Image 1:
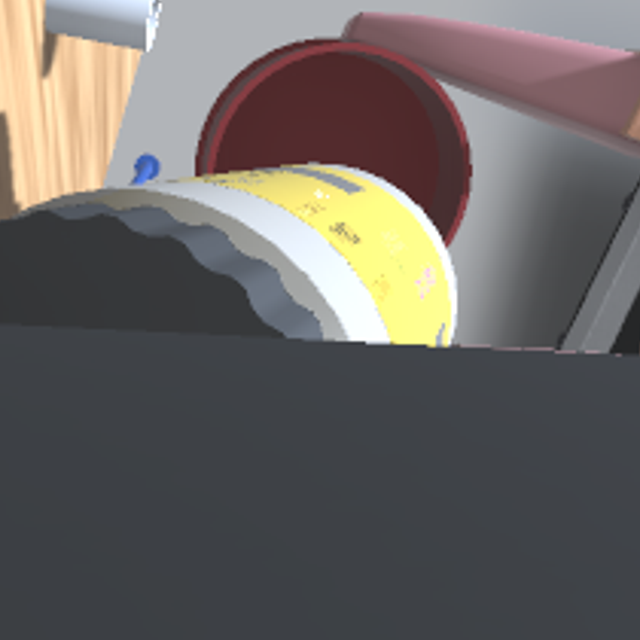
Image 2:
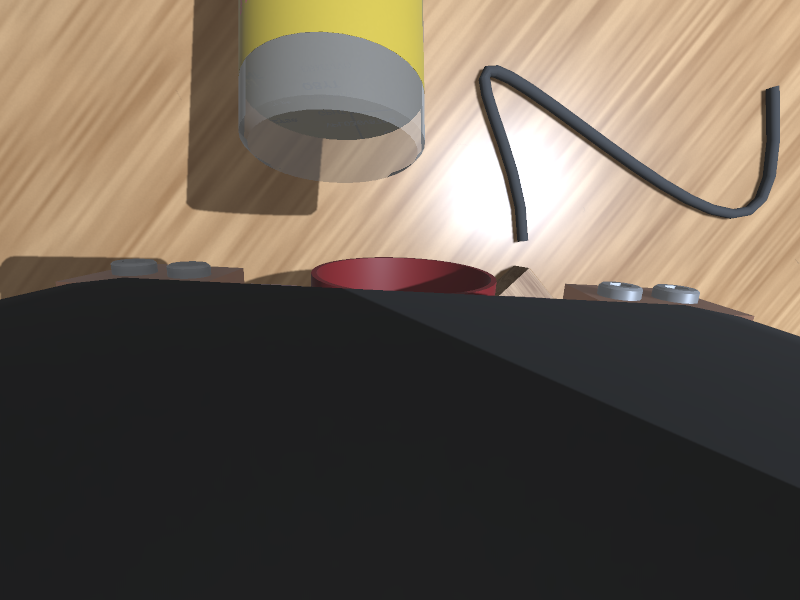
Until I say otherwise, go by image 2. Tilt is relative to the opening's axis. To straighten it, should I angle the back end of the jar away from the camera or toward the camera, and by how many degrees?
Toward the camera, 18.3 degrees

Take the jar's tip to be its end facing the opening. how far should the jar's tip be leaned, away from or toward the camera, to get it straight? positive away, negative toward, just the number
+18.3°

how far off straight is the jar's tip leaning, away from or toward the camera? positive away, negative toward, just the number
-18.3°

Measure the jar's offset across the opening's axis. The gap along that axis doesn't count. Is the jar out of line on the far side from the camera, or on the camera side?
On the far side from the camera, 3 mm.

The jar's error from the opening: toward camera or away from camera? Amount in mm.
Away from camera, 3 mm.

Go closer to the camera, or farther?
Closer.

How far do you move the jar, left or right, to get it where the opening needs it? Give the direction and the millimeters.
20 mm right

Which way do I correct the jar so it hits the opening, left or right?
right

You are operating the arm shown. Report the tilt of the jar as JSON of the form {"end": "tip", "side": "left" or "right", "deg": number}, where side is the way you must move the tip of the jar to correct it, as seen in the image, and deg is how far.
{"end": "tip", "side": "left", "deg": 1.8}

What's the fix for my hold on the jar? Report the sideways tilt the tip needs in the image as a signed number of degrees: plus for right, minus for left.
-1.8°
